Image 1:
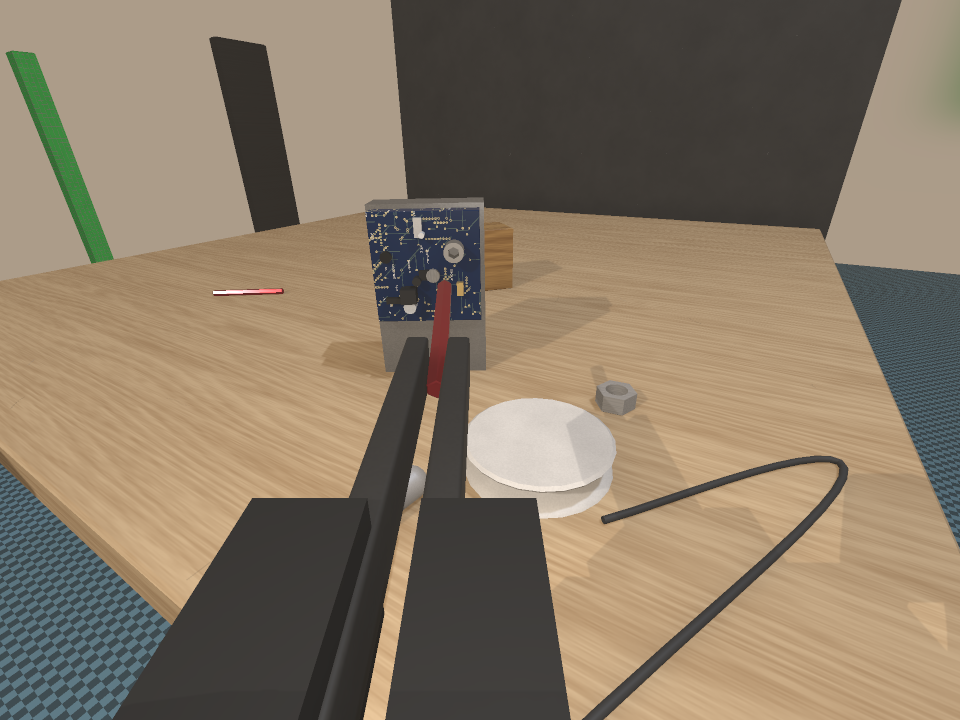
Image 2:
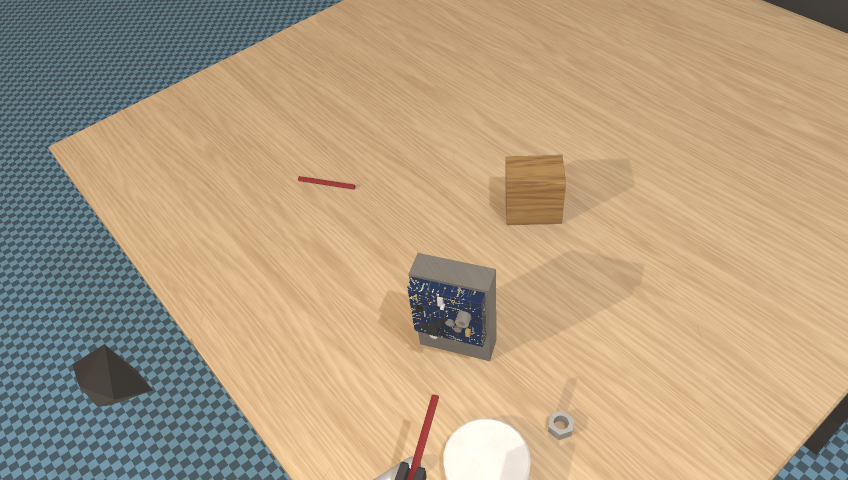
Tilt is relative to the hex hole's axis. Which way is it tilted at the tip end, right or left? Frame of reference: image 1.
left
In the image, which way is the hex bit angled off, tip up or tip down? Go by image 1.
Tip up
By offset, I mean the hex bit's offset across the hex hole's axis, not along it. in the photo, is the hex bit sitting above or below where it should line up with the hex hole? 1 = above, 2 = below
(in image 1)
1
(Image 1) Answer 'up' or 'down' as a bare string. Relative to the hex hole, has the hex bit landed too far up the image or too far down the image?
up
